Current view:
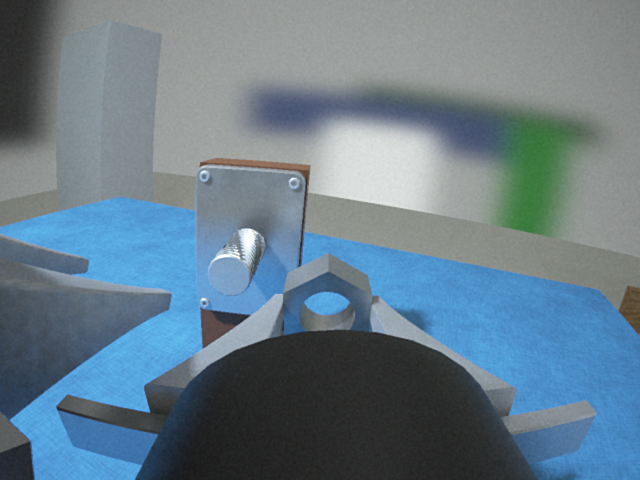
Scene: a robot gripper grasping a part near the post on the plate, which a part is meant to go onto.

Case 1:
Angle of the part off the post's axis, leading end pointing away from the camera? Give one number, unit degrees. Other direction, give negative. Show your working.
If it were straight, the part would be seen about 26° from end-on
It's seen about 29° from end-on
Its rear end leans 29 - 26 = 3° further from the camera, so its leading end points nearer to the camera
So: -3

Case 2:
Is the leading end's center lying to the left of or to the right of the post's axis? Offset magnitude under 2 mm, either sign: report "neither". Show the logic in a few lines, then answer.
Leading end at (327, 294), post at (228, 276)
Gap along the axis ≈ 5.0 mm
Pushed straight on, it lands at (326, 289)
Its miss has a component of 98.5 px to the right
Scale that way ≈ 2.37 px/mm
Offset = 98.5 / 2.37 = 41.6 mm
So: right

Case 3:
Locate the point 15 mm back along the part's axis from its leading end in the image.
(326, 313)

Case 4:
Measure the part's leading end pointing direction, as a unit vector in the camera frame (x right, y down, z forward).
[0.02, -0.35, 0.94]

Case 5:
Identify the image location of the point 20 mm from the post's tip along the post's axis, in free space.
(215, 296)

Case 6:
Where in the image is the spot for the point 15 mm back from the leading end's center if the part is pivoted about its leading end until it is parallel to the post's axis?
(327, 311)

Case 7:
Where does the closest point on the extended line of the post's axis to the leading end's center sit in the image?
(225, 281)
